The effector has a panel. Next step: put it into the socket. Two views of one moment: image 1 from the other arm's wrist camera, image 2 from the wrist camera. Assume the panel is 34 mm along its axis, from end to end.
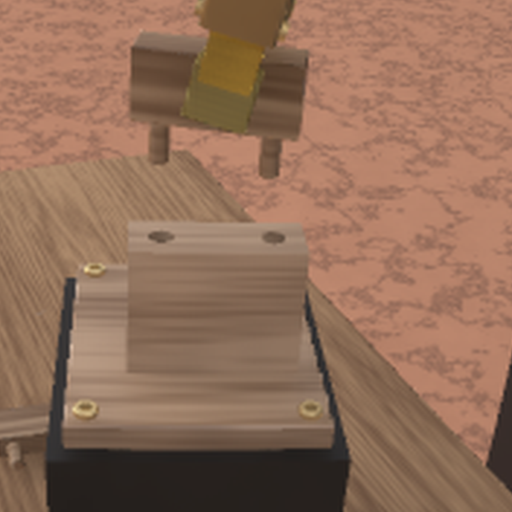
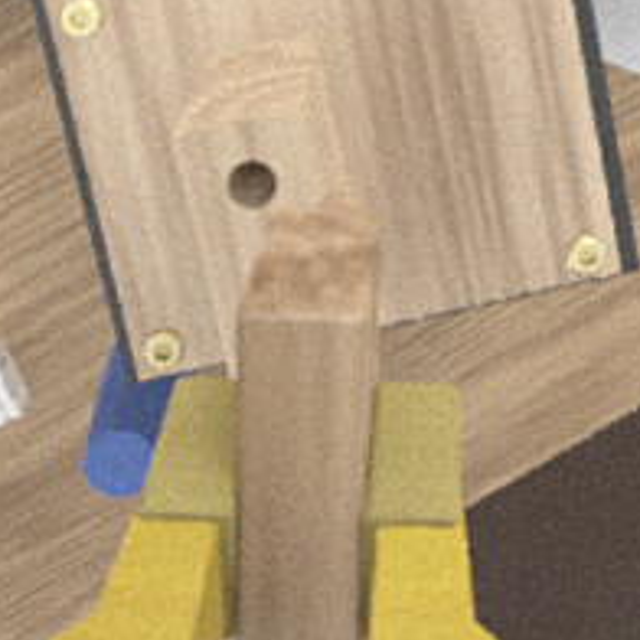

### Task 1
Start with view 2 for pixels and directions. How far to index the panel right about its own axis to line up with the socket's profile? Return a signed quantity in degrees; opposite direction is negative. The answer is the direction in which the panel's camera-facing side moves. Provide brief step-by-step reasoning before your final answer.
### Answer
Across its leading end, its midline runs from (315, 326) to (360, 327)
Matched to the socket, that would run from (316, 330) to (360, 323)
So it's rolled about 13° right
So: -13
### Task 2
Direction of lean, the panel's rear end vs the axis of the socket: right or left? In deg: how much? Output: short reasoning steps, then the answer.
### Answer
Leading end at (338, 327)
30 mm back along its center line: (304, 511)
If it were straight, that would be at (331, 503)
The difference has a component of 25.3 px left
At about 11.16 px/mm, that's 25.3 / 11.16 = 2.3 mm
Its rear end leans asin(2.3 / 30) = 4° that way, so its leading end points right
So: 4° left
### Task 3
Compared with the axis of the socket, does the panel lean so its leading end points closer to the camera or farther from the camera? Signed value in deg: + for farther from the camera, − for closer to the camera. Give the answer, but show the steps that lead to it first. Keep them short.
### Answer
If it were straight, the panel would be seen about 29° from end-on
It's seen about 31° from end-on
Its rear end leans 31 - 29 = 2° farther from the camera, so its leading end points closer to the camera
So: -2
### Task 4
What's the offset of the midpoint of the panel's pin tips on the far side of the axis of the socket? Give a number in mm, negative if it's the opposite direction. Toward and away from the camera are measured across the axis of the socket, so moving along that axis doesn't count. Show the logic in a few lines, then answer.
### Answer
View 2: leading end at (338, 327), socket at (275, 287)
View 1: leading end at (213, 168), socket at (217, 237)
Let g be the gap along the axis, d the offset away from view 2's camera, and s the offset to the right in view 2
s ≈ 8.0 mm
In view 2 it looks 3.4 mm out along the axis: 0.47 g + 0.88 d - 0.05 s = 3.4
In view 1 it looks 17.6 mm out along the axis: 0.88 g - 0.1 d + 0.46 s = 17.6
Solving: g = 15.4 mm, d = -3.9 mm
So: -3.9
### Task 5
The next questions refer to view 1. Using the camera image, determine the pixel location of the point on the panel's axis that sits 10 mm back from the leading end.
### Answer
(215, 134)
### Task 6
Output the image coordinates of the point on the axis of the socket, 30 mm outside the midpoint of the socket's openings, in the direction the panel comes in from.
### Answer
(223, 129)
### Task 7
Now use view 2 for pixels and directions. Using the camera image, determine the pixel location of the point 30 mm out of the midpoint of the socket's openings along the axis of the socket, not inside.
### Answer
(253, 431)
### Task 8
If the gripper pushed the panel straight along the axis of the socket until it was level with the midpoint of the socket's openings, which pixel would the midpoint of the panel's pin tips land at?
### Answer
(340, 264)
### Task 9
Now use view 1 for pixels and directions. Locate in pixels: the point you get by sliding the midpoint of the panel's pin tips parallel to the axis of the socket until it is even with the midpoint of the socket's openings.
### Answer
(210, 221)
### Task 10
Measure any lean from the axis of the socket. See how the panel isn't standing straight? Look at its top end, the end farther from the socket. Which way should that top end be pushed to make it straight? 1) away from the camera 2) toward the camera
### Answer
1
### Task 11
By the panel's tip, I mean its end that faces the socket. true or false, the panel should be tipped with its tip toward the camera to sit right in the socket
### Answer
true
